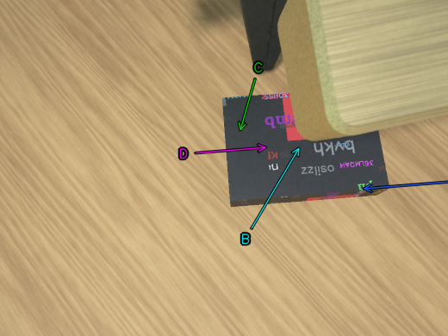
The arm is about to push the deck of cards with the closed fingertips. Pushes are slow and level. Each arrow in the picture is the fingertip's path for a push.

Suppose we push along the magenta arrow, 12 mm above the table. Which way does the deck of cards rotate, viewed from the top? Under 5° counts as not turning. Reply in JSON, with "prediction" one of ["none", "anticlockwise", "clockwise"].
{"prediction": "none"}
